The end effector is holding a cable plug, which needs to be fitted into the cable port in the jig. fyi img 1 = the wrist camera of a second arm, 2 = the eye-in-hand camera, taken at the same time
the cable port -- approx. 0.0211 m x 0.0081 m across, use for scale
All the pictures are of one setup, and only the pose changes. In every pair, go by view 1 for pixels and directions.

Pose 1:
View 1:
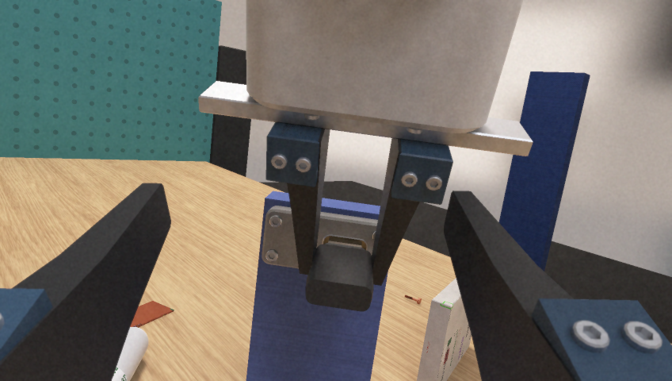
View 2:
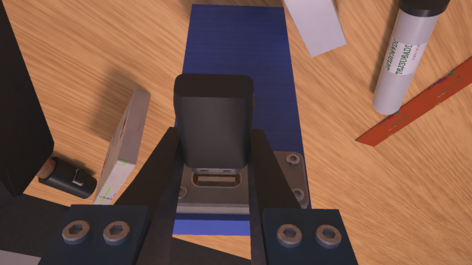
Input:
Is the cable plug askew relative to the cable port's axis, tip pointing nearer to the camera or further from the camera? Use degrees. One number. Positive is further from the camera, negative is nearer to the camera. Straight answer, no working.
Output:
0.0

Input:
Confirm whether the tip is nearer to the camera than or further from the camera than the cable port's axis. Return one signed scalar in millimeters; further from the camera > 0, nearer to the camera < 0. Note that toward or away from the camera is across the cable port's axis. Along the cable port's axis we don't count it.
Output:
0

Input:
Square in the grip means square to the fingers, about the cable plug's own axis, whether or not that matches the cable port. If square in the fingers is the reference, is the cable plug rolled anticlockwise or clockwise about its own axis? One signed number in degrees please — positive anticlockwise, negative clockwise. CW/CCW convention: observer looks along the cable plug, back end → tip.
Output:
0.0
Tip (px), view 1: [343, 252]
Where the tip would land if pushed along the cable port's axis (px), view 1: [344, 245]

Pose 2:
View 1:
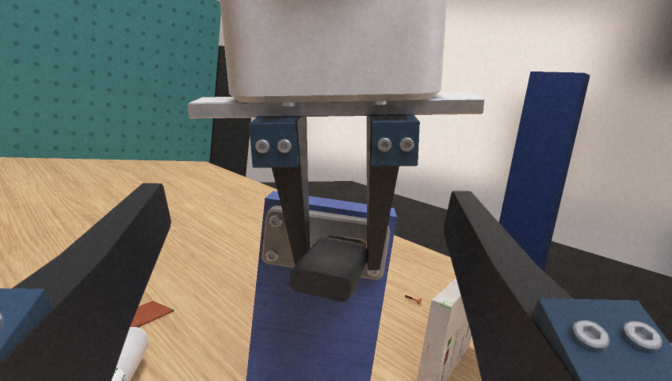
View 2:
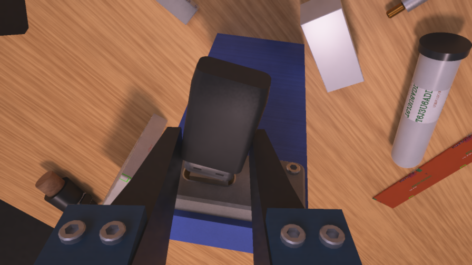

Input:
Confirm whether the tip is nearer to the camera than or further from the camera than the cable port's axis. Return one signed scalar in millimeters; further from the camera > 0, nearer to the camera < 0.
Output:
0

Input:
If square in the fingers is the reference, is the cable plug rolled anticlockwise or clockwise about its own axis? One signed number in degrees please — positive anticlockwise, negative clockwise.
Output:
-9.1
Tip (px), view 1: [344, 248]
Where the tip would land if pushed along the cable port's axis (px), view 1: [344, 245]

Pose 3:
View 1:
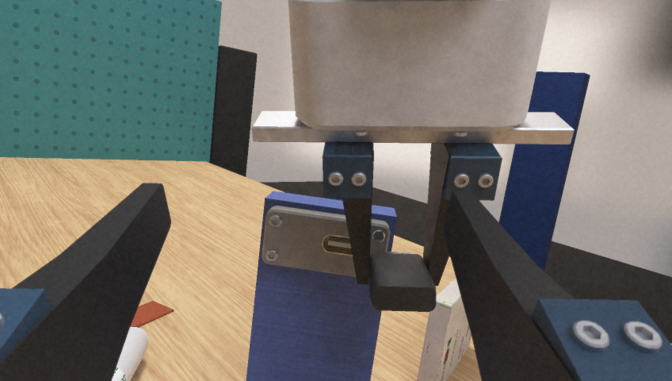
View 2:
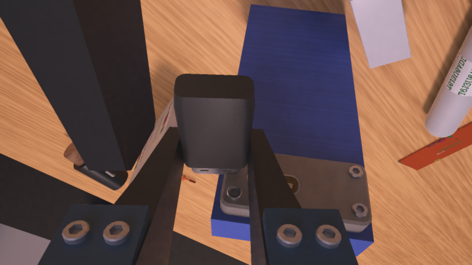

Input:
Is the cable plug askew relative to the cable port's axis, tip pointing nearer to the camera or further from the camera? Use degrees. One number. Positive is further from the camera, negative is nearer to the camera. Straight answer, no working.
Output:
1.6

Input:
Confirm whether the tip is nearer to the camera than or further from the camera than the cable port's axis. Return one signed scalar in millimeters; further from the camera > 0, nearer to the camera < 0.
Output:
7

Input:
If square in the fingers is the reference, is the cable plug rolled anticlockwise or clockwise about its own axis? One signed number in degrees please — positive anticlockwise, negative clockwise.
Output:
0.0
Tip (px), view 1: [394, 259]
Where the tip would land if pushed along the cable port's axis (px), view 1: [393, 256]

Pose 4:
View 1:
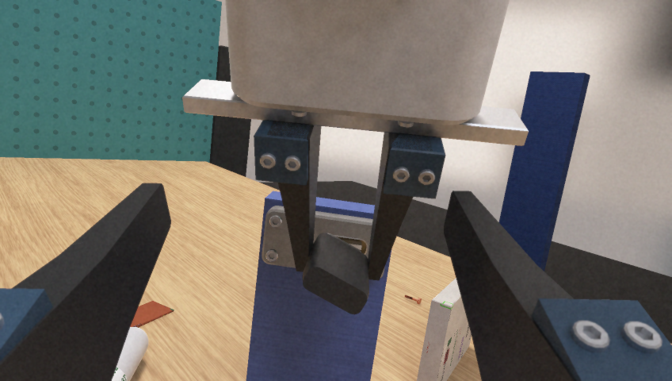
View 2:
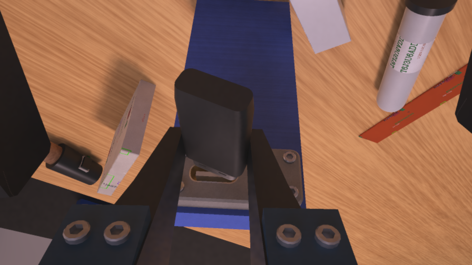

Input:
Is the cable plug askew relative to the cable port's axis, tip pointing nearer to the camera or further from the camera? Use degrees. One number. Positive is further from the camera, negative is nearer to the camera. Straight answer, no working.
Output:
0.0

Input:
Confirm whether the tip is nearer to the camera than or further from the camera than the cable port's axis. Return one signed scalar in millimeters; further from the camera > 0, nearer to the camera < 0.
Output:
-3

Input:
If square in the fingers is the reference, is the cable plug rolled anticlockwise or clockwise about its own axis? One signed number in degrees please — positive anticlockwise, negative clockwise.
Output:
-23.9
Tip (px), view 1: [341, 248]
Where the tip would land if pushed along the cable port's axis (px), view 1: [342, 240]

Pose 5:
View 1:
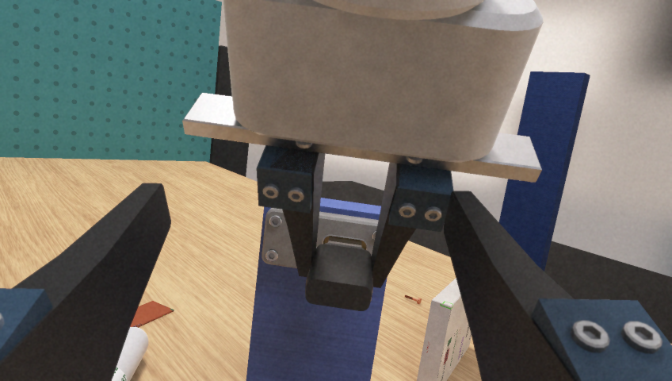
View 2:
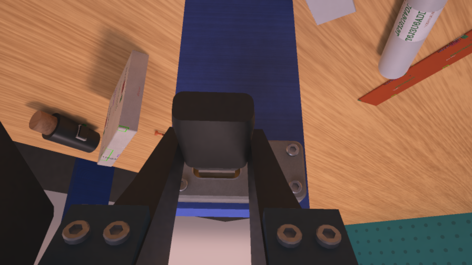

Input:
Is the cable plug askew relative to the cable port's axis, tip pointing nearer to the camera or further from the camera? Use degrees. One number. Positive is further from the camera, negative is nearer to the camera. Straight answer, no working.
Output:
0.0

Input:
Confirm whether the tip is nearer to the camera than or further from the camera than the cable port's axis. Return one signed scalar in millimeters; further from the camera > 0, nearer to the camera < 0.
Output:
0

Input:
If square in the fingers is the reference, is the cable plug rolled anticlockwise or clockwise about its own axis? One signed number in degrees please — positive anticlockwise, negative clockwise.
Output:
0.0
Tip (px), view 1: [343, 252]
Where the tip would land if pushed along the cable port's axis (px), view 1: [344, 245]
